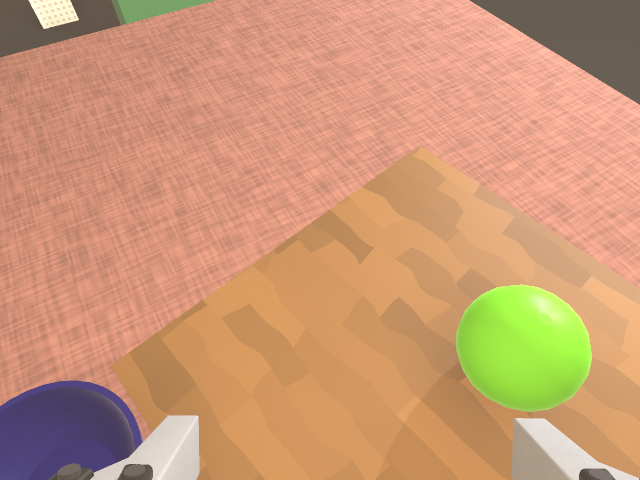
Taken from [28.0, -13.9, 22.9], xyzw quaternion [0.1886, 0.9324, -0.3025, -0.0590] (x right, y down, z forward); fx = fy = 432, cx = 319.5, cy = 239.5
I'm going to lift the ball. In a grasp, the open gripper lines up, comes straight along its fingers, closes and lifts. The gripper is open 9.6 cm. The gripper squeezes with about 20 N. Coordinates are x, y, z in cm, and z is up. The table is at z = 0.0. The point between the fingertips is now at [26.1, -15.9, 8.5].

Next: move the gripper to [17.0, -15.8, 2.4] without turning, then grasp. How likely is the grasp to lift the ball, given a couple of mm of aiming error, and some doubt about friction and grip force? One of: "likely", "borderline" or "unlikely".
borderline

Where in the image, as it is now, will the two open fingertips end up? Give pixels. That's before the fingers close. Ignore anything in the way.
[420, 391] and [626, 393]

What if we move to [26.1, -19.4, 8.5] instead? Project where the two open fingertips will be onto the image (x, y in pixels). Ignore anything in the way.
[175, 344] and [449, 346]

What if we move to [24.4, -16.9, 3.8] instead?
[259, 426] and [490, 428]
